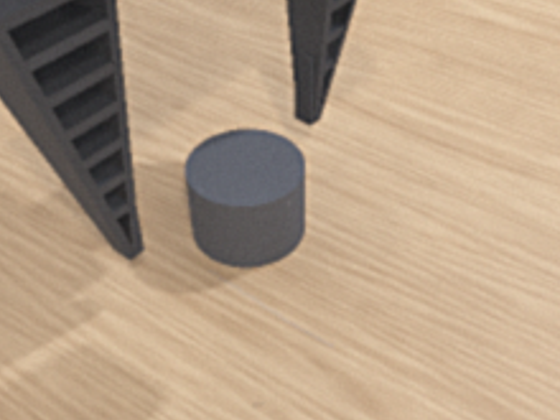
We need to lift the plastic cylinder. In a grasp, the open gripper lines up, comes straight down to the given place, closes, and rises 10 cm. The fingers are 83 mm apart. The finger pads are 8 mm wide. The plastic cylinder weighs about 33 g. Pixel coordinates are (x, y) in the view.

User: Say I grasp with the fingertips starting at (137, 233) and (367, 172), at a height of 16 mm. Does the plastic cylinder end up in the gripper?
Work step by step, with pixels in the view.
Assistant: Way in: clear.
The fingers overlap it by 12 mm from their tips.
Width at the pads: 39 mm
Once gripped, the pads press on it about 5° from head-on.
Weight: about 33 g
Center of mass: (246, 197), 6 mm horizontally from the middle of where it's gripped
The pads can hold that.
Answer: Yes.
